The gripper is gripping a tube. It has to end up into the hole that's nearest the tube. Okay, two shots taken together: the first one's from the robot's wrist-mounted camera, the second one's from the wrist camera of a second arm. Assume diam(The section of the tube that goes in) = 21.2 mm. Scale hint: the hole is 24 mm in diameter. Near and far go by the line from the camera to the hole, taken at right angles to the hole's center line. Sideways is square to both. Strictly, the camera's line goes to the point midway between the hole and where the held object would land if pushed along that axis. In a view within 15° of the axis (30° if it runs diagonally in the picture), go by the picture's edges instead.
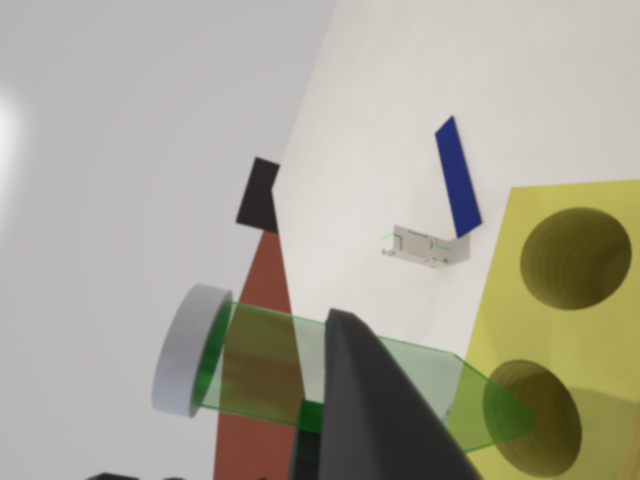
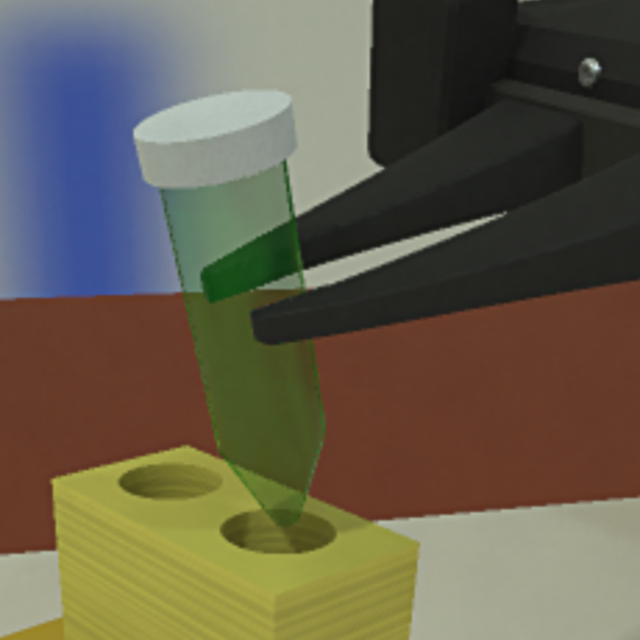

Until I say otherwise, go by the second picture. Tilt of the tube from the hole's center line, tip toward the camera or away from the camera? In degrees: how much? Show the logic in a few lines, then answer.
If it were straight, the tube would be seen about 68° from end-on
It's seen about 57° from end-on
Its back end leans 68 - 57 = 11° toward the camera, so its tip points away from the camera
So: Away, 11°
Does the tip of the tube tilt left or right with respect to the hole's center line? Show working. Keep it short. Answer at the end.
Tip at (286, 519)
50 mm back along its center line: (242, 280)
If it were straight, that would be at (297, 260)
The difference has a component of 53.1 px left
At about 5.63 px/mm, that's 53.1 / 5.63 = 9.4 mm
Its back end leans asin(9.4 / 50) = 11° that way, so its tip points right
So: Right
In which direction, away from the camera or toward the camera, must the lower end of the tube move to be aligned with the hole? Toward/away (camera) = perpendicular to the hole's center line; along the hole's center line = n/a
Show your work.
The second picture: tip at (286, 519), hole at (278, 530)
The first picture: tip at (526, 420), hole at (525, 414)
Let g be the gap along the axis, d the offset away from the second picture's camera, and s the offset to the right in the second picture
s ≈ 1.7 mm
In the second picture it looks 2.3 mm out along the axis: 0.92 g + 0.38 d = 2.3
In the first picture it looks 0.0 mm out along the axis: 0.61 g - 0.74 d - 0.28 s = 0.0
Solving: g = 2.1 mm, d = 1.1 mm
So: Toward
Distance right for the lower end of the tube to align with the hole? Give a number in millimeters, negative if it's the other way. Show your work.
Tip at (286, 519), hole at (278, 530)
Gap along the axis ≈ 2.0 mm
Pushed straight in, it lands at (286, 528)
Its miss has a component of 8.1 px right
Scale that way ≈ 4.86 px/mm
Offset = 8.1 / 4.86 = 1.7 mm
So: -1.7
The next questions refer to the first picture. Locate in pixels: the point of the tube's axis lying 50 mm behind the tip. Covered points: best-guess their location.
(306, 371)
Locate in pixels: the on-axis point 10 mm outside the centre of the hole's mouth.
(492, 411)
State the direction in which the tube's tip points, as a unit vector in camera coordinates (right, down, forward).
[0.97, 0.24, 0.06]
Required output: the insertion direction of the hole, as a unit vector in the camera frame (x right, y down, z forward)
[0.91, 0.24, 0.33]
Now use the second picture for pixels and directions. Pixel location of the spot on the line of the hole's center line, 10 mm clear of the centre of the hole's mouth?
(279, 484)
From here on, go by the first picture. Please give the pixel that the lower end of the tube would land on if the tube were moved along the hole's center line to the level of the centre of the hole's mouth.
(532, 421)
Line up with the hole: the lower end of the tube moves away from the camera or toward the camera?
Away
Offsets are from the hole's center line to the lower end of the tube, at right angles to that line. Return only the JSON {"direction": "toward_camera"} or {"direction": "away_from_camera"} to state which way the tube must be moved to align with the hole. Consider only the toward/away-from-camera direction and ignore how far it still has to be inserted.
{"direction": "away_from_camera"}
